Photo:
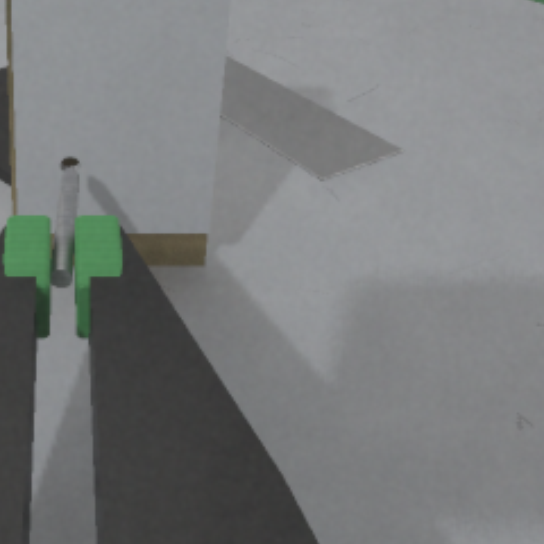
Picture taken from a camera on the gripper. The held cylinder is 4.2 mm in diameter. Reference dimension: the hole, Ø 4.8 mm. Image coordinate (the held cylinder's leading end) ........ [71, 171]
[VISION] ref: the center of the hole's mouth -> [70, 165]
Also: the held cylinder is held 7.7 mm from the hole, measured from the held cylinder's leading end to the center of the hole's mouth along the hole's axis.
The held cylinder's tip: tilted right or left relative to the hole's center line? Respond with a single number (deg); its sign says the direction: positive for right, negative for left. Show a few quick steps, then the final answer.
Tip at [71, 171]
30 mm back along its center line: [62, 257]
If it were straight, that would be at [72, 257]
The difference has a component of 9.6 px left
At about 5.31 px/mm, that's 9.6 / 5.31 = 1.8 mm
Its tail end leans asin(1.8 / 30) = 3° that way, so its tip points right
Final answer: 3

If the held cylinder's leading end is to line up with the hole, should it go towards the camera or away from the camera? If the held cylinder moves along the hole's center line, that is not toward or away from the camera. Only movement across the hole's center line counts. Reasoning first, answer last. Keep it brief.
Tip at [71, 171], hole at [70, 165]
Gap along the axis ≈ 7.7 mm
Pushed straight in, it lands at [70, 153]
Its miss has a component of 11.9 px towards the camera
Scale that way ≈ 3.66 px/mm
Offset = 11.9 / 3.66 = 3.3 mm
Final answer: away

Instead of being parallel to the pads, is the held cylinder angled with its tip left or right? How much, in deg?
right, 3°
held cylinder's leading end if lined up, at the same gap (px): [70, 183]
